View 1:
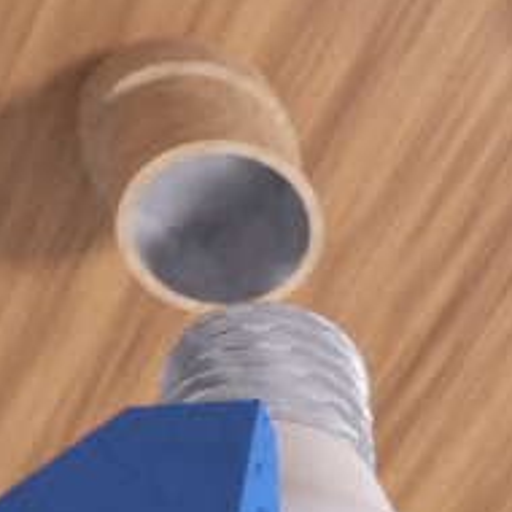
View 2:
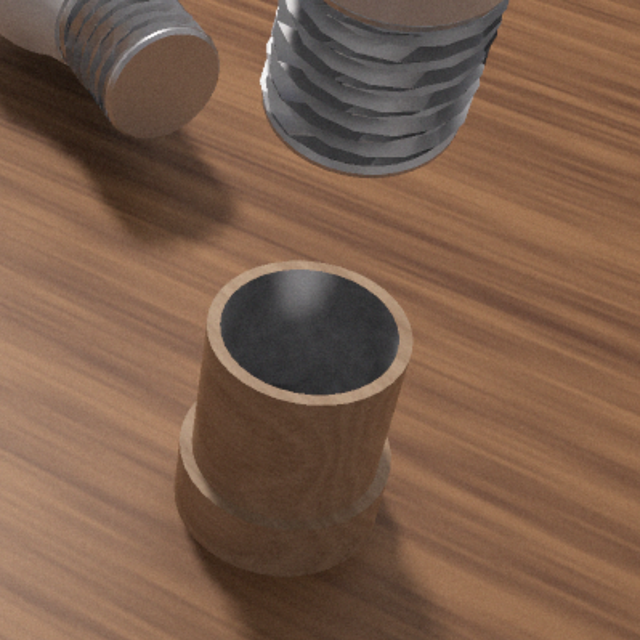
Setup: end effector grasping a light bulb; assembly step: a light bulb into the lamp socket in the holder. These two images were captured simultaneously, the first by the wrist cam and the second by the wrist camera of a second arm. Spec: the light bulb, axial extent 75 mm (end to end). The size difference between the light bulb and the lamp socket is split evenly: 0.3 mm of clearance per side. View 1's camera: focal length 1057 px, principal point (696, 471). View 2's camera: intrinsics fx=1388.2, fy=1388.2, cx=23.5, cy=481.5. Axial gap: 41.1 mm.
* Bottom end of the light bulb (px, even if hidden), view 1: (268, 377)
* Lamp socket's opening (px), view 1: (224, 232)
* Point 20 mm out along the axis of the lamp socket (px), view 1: (248, 295)
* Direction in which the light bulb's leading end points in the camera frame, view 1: [-0.27, -0.65, 0.71]
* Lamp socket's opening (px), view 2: (309, 329)
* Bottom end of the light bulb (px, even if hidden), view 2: (360, 103)
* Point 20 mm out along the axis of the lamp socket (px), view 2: (330, 226)
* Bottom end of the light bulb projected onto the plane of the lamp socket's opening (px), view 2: (311, 335)
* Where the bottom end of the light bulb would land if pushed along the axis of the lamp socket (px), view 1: (216, 234)

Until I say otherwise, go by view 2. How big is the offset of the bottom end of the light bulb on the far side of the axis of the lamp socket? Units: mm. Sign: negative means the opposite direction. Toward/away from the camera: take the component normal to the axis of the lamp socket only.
-1.1

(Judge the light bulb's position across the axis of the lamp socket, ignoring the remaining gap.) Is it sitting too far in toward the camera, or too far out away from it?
Too far in toward the camera

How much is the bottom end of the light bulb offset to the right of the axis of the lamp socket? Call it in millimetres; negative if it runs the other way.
0.5

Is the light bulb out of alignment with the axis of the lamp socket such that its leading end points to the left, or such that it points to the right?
Left

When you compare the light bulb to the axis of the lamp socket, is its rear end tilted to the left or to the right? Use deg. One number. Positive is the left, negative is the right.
-3

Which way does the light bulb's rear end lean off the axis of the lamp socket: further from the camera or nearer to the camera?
Nearer

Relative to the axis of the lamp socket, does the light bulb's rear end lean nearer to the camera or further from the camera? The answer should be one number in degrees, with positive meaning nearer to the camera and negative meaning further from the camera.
12
